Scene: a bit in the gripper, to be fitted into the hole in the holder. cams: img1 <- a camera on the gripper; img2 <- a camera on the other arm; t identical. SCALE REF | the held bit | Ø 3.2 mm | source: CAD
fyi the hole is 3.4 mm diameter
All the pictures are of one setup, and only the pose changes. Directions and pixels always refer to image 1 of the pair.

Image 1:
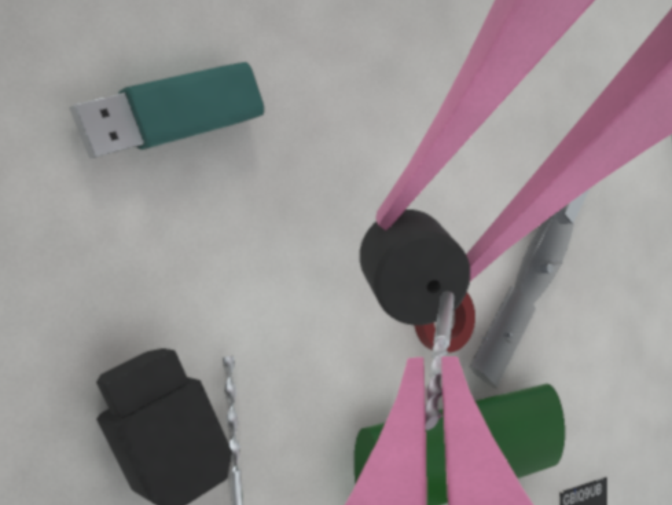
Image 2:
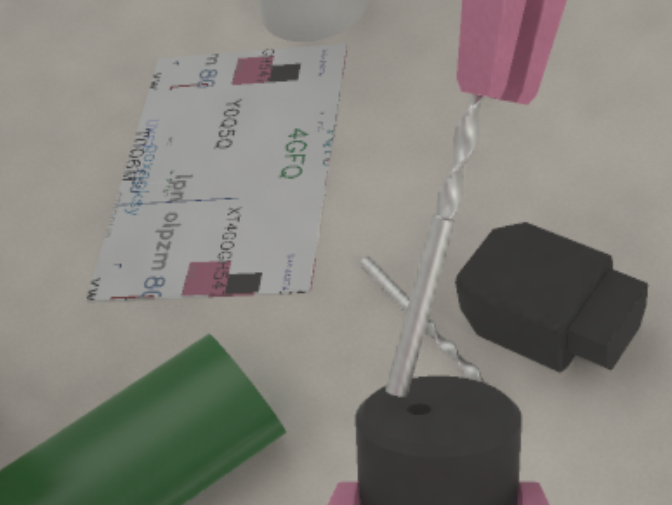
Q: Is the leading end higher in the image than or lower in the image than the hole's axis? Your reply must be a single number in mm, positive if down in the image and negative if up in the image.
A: +1.9
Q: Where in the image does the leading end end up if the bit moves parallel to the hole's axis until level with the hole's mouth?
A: x=444, y=293
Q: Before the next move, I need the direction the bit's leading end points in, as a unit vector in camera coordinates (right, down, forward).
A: [0.07, -0.39, 0.92]
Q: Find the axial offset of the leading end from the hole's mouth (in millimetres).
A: 2.4

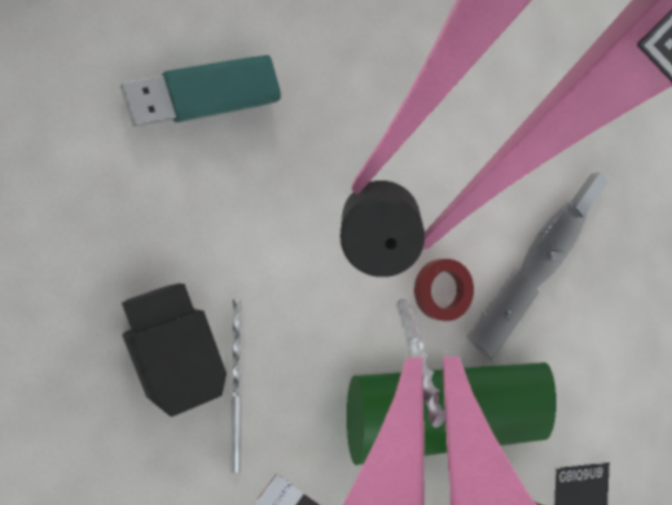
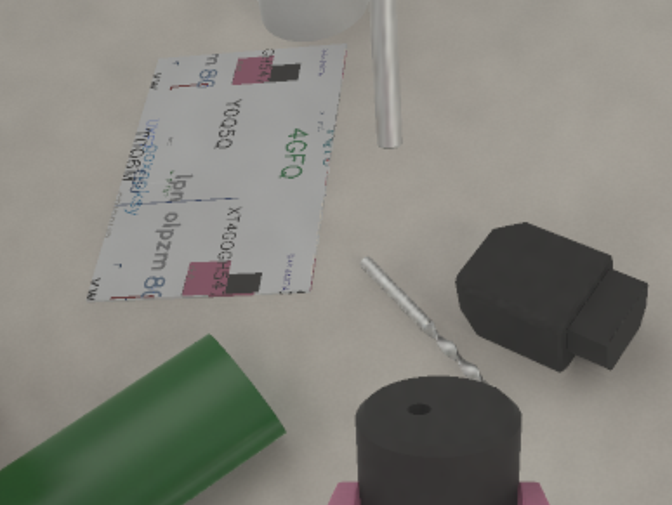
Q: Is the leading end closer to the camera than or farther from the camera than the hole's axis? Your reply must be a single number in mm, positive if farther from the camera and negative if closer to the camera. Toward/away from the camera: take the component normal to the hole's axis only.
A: +3.3
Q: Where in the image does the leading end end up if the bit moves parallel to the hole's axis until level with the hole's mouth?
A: x=396, y=255
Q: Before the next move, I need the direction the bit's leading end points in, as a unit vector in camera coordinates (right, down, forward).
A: [-0.14, -0.35, 0.93]
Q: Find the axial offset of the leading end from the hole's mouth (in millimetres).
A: 35.7

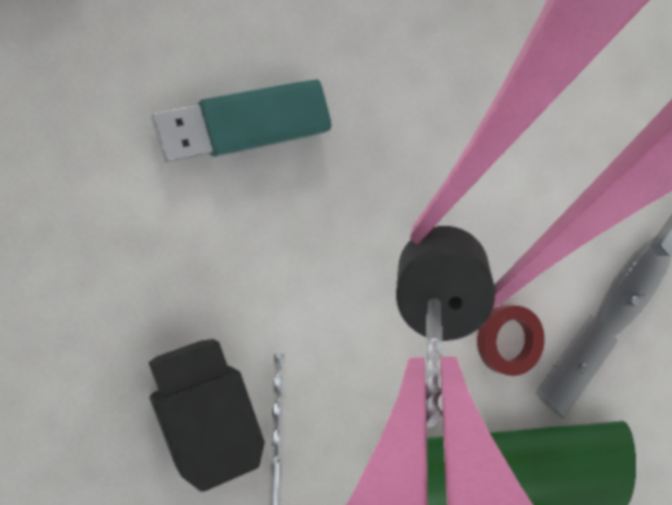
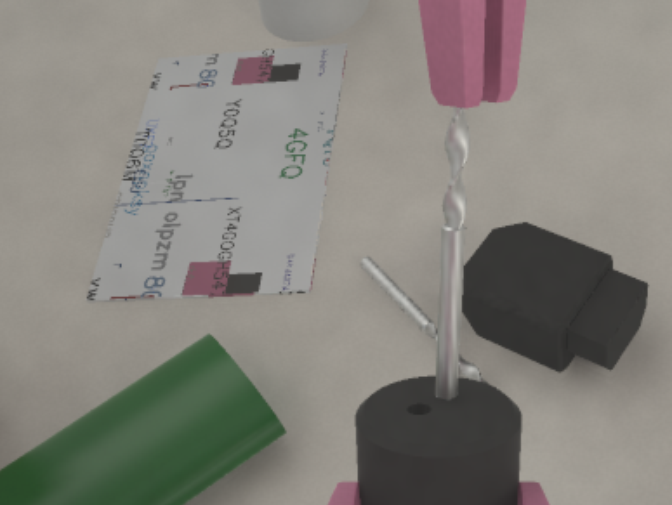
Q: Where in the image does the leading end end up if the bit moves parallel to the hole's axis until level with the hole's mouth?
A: x=434, y=303
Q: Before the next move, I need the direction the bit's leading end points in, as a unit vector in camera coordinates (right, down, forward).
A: [0.01, -0.35, 0.94]
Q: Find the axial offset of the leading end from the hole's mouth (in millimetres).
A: 0.4

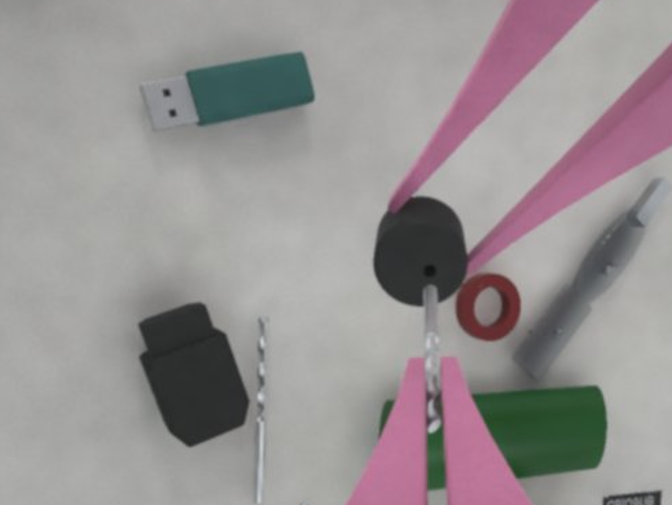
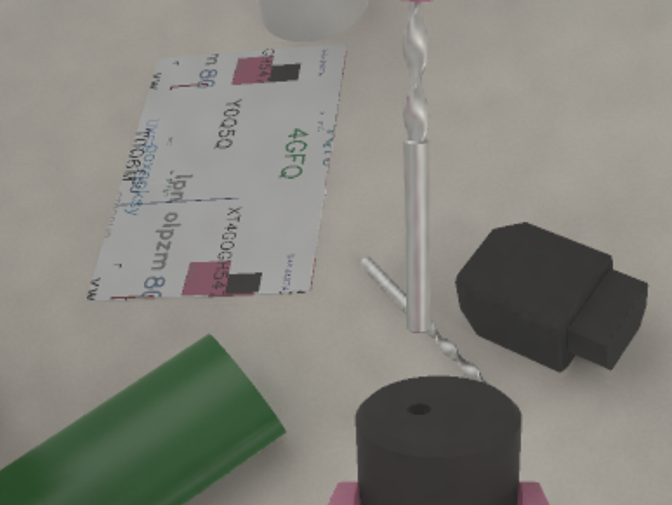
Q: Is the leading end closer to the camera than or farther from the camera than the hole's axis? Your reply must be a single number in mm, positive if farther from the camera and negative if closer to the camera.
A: 0.0
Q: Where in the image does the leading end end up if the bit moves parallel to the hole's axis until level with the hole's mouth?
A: x=429, y=271
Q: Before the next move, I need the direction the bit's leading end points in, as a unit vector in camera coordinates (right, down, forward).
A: [-0.01, -0.43, 0.91]
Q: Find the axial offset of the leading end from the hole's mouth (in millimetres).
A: 11.9

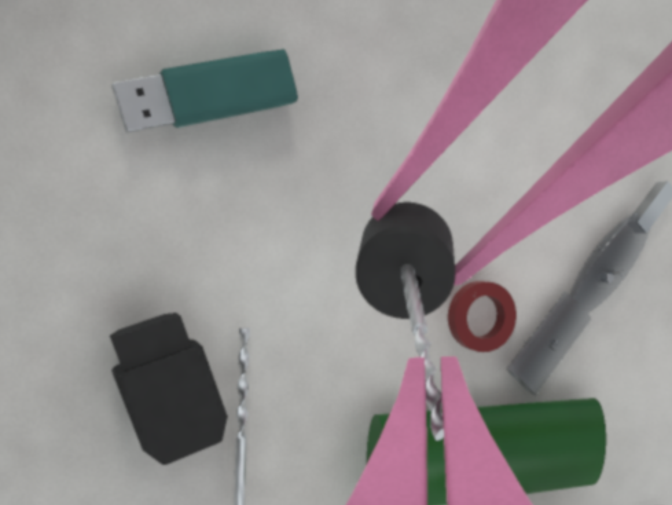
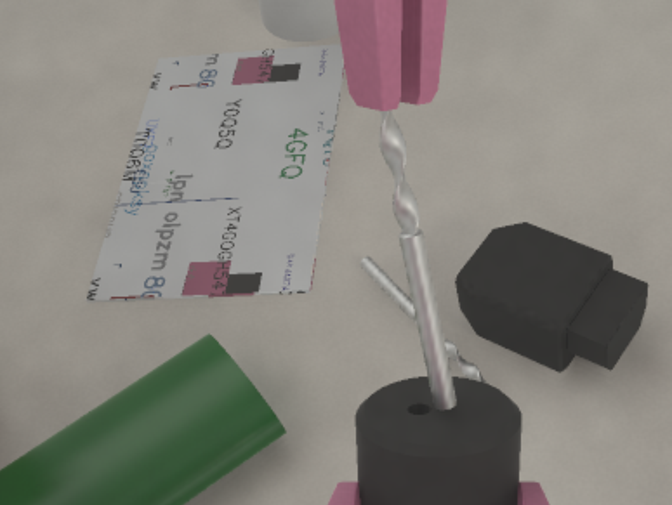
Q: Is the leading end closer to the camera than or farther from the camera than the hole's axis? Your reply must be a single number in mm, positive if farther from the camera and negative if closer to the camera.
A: -3.4
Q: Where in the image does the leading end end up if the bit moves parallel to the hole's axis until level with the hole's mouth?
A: x=407, y=267
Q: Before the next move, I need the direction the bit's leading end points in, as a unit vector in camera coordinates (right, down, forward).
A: [-0.13, -0.54, 0.83]
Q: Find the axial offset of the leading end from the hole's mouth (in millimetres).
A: 1.1

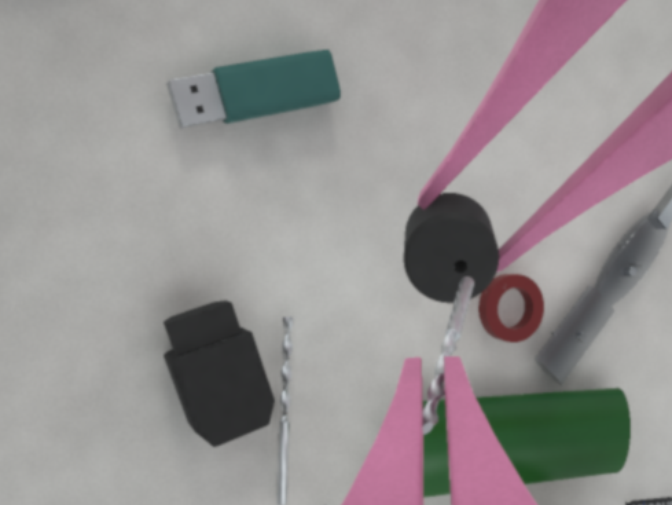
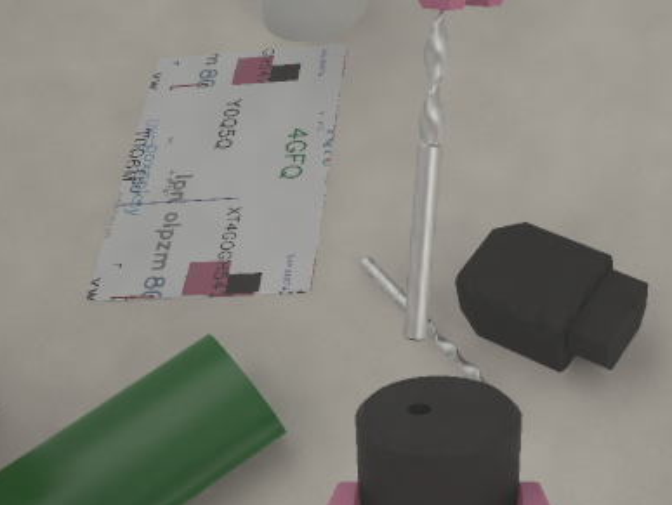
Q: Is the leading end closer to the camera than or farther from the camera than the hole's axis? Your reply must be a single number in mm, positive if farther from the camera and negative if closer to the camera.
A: -0.2
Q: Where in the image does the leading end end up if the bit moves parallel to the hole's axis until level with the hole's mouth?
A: x=464, y=265
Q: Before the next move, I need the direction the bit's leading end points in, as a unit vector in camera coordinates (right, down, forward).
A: [0.17, -0.47, 0.87]
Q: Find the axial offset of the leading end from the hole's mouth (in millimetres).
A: 11.1
